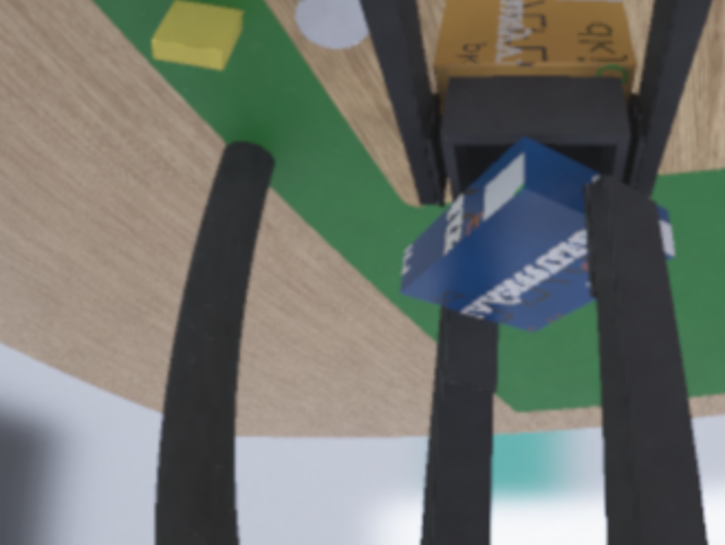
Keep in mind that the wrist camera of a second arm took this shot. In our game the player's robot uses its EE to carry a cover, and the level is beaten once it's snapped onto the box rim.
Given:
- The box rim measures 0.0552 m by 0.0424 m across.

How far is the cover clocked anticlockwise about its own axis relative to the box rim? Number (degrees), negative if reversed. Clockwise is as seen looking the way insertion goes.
-36

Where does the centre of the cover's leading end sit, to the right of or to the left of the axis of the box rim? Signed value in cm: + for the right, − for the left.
-0.1

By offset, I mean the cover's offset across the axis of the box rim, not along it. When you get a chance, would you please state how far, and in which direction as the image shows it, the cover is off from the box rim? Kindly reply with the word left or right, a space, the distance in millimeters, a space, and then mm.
left 1 mm

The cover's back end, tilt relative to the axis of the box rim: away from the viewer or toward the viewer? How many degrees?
2 degrees away

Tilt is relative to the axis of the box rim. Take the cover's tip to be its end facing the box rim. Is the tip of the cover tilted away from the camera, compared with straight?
No

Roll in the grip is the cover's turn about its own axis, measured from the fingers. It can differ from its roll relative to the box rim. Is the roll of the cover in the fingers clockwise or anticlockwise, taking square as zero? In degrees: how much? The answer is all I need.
0 degrees

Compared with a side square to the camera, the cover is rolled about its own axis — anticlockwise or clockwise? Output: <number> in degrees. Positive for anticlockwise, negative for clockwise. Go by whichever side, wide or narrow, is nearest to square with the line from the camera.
-36

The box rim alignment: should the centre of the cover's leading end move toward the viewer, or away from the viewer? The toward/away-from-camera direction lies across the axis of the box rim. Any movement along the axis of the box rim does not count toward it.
toward

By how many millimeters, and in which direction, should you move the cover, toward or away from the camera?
5 mm toward the camera

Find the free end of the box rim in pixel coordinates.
[534, 208]

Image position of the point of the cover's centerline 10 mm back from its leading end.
[529, 262]

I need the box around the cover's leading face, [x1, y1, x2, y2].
[405, 135, 667, 291]

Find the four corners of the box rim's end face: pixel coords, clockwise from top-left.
[440, 134], [630, 135], [604, 264], [463, 264]

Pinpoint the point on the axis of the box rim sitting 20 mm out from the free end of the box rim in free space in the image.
[535, 275]

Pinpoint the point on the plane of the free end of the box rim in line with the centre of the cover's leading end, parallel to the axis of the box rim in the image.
[529, 220]
